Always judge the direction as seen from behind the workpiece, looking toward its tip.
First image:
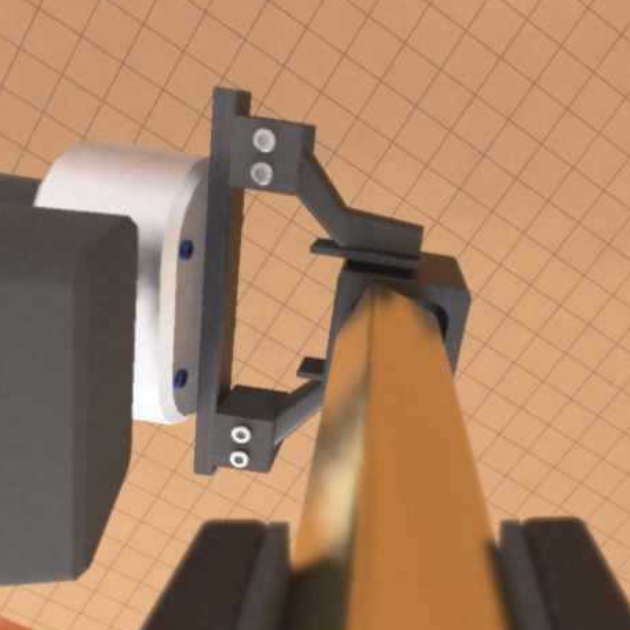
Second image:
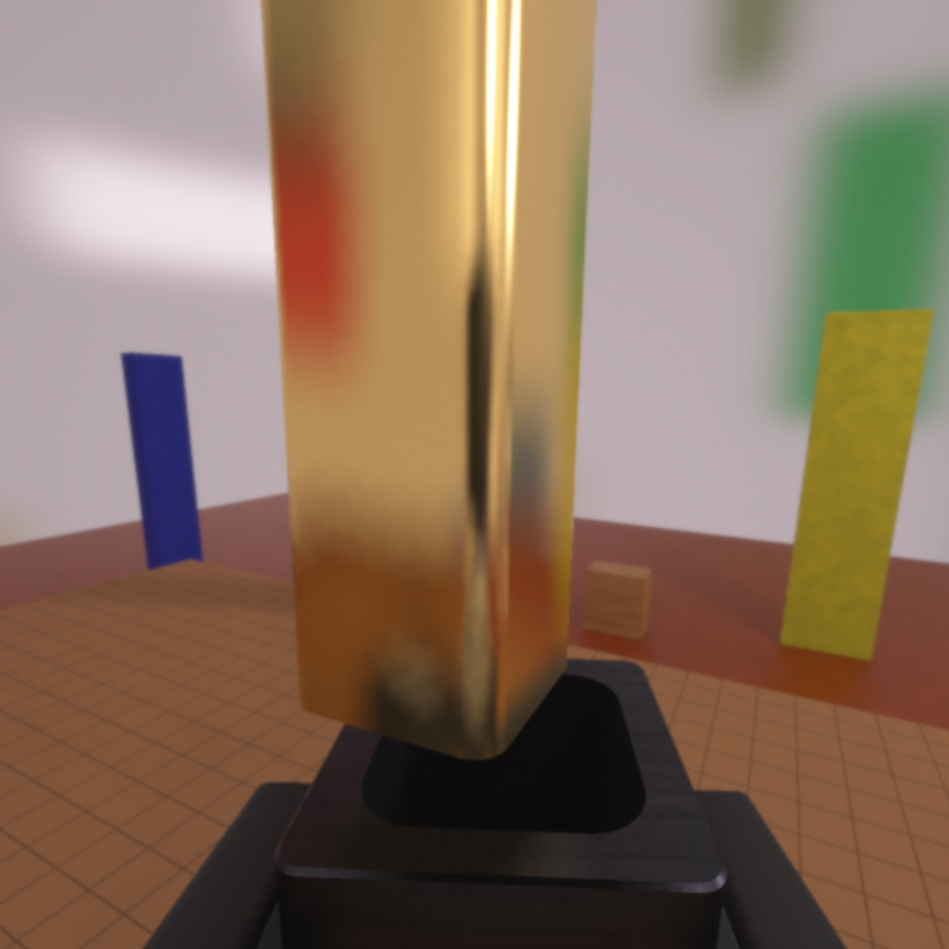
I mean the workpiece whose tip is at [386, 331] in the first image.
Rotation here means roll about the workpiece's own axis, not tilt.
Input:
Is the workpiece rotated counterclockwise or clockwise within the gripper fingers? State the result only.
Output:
clockwise
